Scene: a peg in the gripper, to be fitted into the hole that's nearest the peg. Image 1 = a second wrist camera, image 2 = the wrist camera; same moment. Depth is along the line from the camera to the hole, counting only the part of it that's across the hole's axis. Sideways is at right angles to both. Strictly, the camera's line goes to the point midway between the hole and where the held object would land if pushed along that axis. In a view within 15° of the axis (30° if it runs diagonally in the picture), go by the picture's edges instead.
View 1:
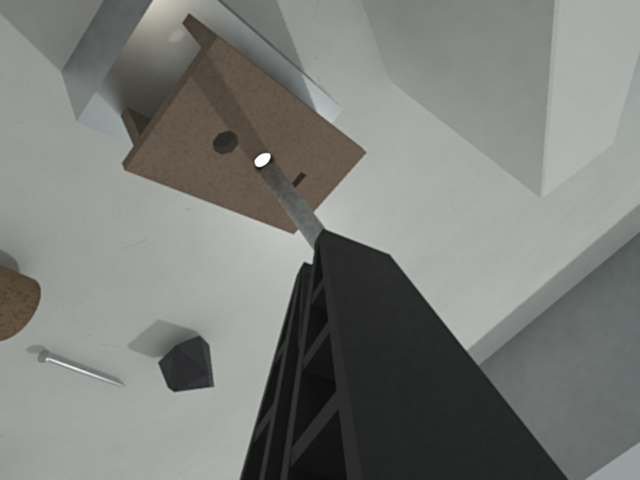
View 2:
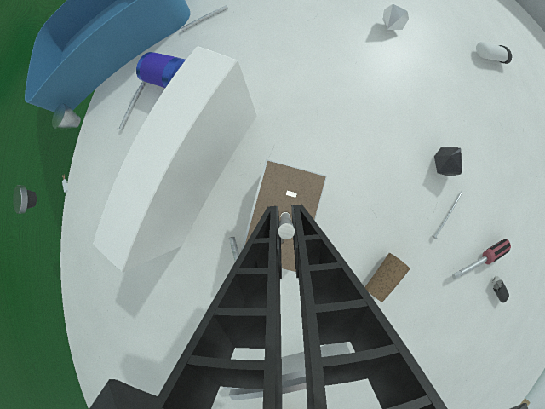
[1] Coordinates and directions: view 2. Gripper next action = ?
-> It's lined up and straight, so slide it straight in.

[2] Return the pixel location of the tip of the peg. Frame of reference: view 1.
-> (269, 171)

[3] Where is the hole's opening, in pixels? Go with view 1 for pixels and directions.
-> (264, 163)

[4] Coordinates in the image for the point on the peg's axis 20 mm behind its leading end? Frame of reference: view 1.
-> (305, 220)

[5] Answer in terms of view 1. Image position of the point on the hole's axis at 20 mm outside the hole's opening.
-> (299, 211)

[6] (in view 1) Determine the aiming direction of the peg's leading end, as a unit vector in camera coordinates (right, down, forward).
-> [-0.48, -0.66, 0.58]

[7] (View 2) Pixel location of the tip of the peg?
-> (285, 217)

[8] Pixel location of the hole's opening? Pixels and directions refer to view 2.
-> (285, 216)

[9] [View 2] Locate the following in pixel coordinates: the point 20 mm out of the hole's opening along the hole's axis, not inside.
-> (285, 220)

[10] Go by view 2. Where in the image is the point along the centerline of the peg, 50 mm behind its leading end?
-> (286, 228)

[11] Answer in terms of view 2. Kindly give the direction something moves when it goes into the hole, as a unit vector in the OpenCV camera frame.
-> [0.05, -0.02, 1.00]

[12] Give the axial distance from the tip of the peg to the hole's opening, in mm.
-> 3 mm

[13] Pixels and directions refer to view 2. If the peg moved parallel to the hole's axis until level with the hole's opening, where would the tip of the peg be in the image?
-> (285, 216)

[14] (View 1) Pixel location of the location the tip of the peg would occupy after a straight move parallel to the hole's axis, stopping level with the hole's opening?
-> (264, 164)
